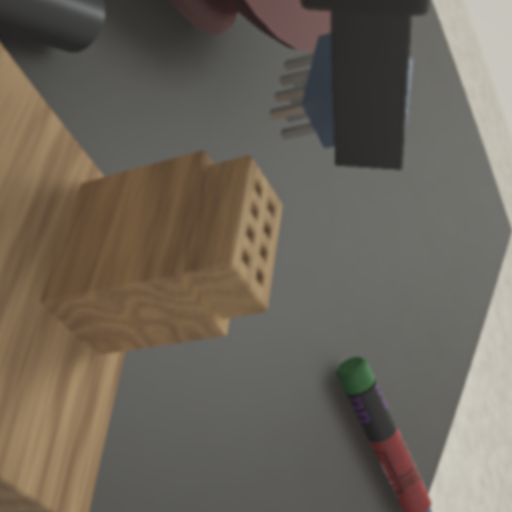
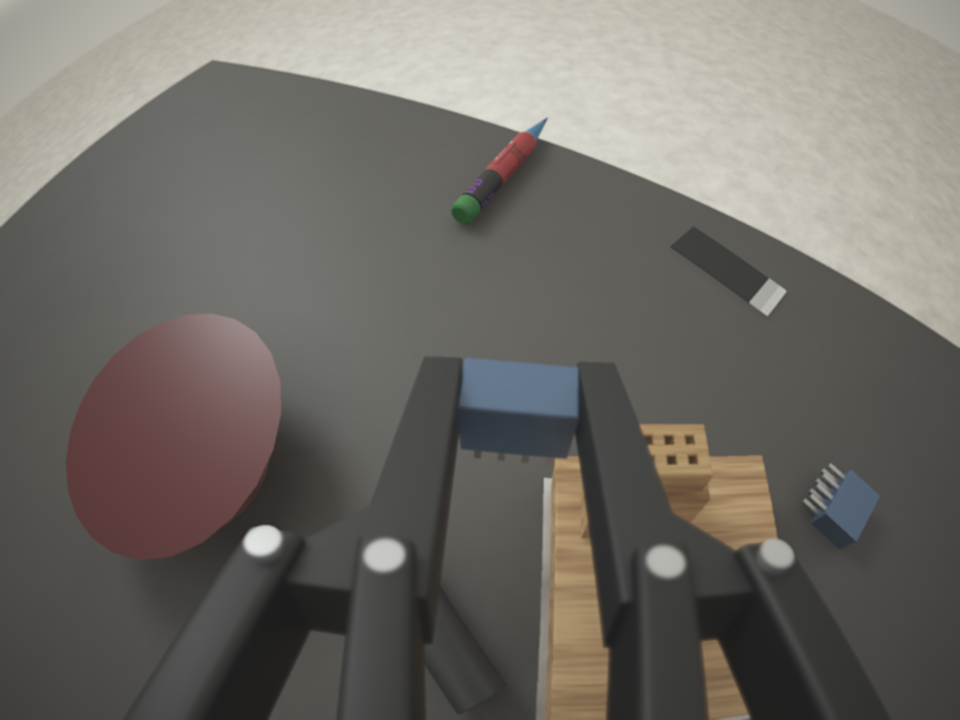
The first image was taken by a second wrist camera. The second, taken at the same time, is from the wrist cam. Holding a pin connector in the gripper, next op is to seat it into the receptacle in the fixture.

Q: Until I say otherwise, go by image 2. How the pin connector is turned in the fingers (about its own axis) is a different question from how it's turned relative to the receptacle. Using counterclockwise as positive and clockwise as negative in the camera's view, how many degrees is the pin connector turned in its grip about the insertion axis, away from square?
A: -4°
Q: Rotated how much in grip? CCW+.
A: -4°
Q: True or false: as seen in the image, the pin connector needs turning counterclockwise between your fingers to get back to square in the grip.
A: True
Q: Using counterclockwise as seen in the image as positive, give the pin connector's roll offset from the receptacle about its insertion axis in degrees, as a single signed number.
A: -3
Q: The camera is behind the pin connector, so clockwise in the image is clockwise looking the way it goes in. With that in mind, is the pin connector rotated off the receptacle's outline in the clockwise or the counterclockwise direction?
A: It's rotated off in the clockwise direction.
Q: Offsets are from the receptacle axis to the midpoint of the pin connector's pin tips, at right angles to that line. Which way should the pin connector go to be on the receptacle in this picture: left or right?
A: right
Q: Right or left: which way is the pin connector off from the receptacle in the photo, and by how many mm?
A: Left, 31 mm
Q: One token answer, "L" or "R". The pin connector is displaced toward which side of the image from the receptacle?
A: L
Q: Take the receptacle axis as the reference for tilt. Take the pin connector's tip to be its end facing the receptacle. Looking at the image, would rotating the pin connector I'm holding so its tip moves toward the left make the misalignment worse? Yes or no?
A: Yes
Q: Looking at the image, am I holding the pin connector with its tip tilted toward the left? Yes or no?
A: Yes
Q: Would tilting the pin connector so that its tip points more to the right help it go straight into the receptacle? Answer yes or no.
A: yes
